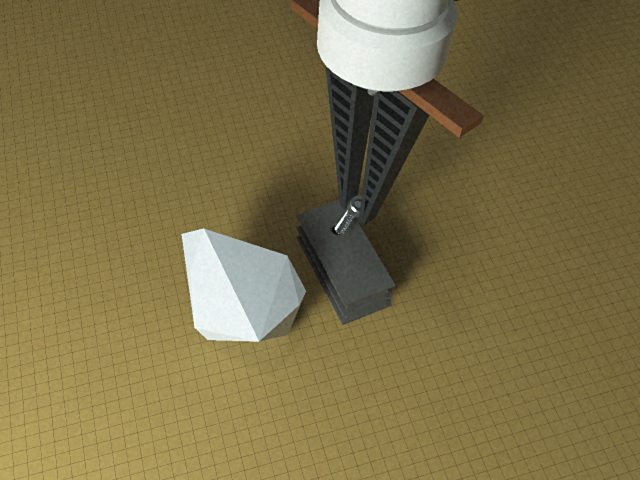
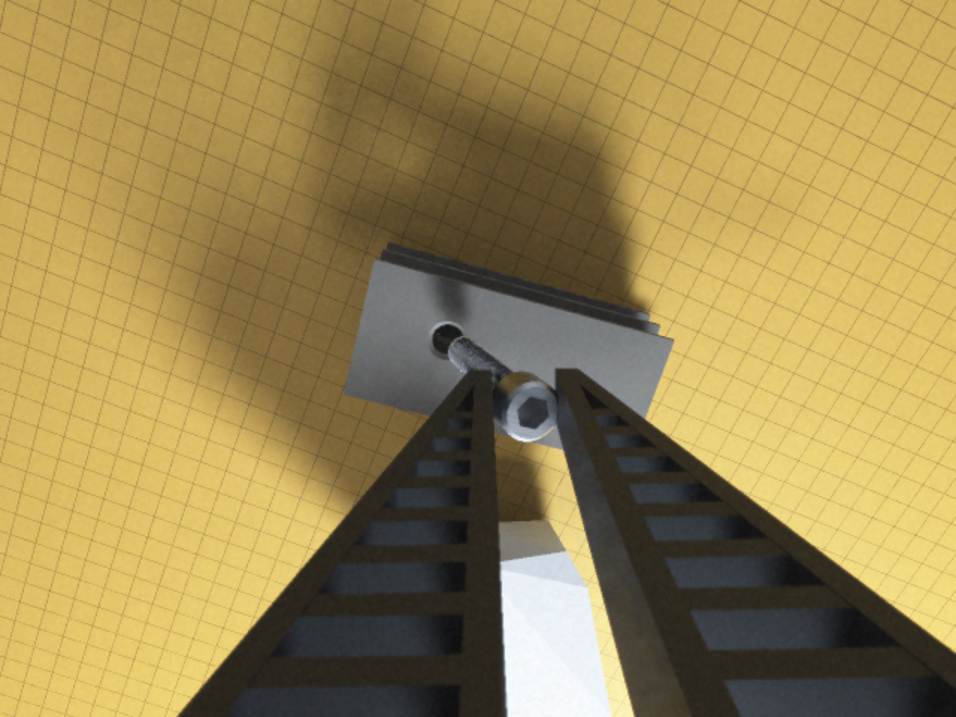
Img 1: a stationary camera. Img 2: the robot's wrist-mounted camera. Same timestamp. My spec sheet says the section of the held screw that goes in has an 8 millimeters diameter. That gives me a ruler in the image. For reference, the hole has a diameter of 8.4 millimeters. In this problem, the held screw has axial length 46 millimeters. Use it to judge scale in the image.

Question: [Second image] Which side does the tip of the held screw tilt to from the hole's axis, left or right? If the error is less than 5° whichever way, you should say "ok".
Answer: left

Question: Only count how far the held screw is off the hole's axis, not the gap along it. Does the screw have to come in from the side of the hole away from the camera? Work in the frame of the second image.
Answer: Yes

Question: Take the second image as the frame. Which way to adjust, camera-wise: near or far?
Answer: Near.

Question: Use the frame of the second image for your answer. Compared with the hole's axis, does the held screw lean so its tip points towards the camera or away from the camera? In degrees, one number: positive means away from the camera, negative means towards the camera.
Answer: 3.4

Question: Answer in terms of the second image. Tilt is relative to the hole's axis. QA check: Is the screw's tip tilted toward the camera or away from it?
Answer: The tip is tilted 3.4° away from the camera.
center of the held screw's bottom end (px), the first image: (340, 229)
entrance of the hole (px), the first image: (337, 229)
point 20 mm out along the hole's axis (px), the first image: (338, 211)
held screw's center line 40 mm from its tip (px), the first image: (356, 206)
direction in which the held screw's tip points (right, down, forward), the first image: [-0.24, 0.34, 0.91]
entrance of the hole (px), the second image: (447, 340)
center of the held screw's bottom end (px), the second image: (462, 350)
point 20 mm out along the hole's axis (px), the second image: (444, 365)
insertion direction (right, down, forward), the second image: [-0.01, -0.31, 0.95]
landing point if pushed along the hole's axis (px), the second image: (462, 345)
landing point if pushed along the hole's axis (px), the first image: (340, 233)

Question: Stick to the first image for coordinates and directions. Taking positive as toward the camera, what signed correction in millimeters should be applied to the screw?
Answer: -3.6 mm

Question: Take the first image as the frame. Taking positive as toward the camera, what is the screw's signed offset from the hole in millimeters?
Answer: +3.6 mm
